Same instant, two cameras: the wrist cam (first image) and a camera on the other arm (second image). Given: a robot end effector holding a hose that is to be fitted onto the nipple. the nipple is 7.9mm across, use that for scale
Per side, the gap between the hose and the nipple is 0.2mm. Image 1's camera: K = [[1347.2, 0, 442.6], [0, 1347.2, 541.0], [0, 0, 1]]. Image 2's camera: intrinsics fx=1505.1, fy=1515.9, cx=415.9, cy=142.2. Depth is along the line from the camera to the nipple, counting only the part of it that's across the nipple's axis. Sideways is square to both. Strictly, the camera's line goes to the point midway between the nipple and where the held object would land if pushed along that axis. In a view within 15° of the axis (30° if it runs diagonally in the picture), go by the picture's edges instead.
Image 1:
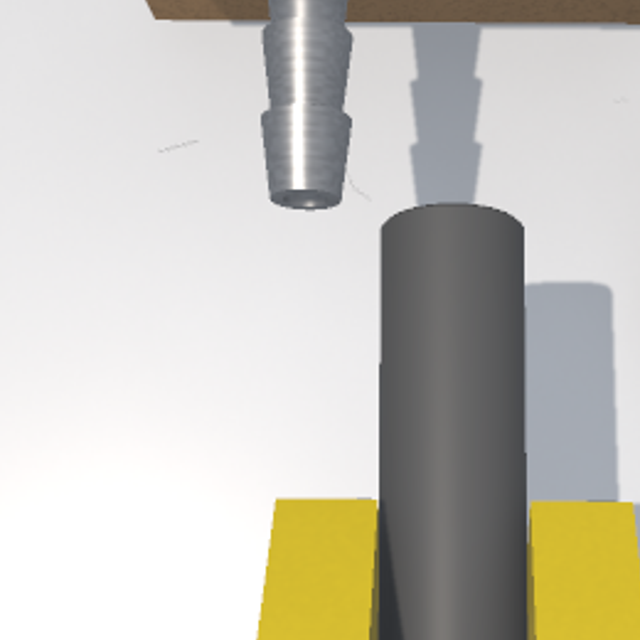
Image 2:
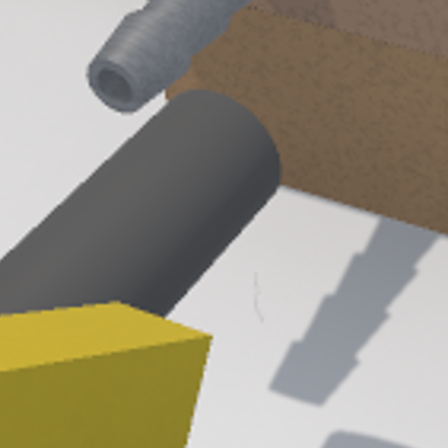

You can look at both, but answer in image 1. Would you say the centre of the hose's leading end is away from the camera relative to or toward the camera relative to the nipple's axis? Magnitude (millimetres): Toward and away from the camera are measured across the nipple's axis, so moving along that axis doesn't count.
1.2 mm away

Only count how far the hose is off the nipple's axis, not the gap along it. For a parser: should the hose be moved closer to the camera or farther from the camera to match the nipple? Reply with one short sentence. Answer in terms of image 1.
It should be moved closer to the camera.
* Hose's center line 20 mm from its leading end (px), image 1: [452, 454]

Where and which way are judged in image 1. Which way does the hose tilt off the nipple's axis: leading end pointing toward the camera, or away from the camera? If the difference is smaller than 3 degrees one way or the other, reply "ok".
Away

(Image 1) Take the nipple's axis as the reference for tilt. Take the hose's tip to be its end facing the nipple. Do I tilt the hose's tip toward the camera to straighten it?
Yes.
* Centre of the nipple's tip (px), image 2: [114, 86]
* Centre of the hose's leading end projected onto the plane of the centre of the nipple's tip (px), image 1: [452, 206]
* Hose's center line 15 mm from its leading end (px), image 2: [127, 246]
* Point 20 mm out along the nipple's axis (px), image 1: [303, 431]
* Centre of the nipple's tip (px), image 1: [305, 199]
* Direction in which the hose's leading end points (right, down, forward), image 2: [0.43, -0.53, 0.73]
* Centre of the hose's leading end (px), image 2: [222, 148]
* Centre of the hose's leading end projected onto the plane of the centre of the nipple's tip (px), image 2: [233, 135]
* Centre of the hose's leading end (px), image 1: [452, 228]
